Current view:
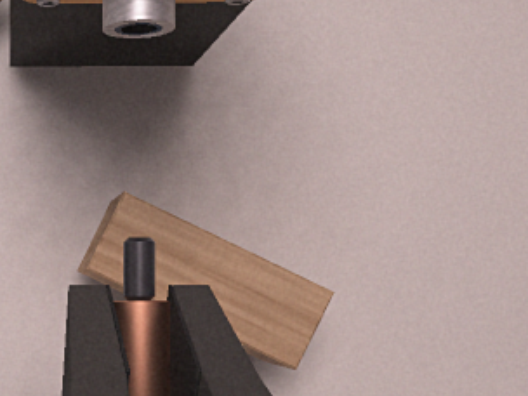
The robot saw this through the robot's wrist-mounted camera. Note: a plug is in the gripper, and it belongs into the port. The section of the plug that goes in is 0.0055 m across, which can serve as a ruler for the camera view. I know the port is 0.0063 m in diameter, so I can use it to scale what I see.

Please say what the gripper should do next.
It's lined up and straight, so push it straight in.
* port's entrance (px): (138, 29)
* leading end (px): (139, 237)
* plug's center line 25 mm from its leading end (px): (139, 381)
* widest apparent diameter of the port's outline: 37 px
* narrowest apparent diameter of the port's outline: 9 px
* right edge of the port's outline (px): (157, 28)
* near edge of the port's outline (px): (138, 24)
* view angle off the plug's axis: 87 degrees
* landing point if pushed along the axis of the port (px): (139, 28)
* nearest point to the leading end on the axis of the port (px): (138, 237)
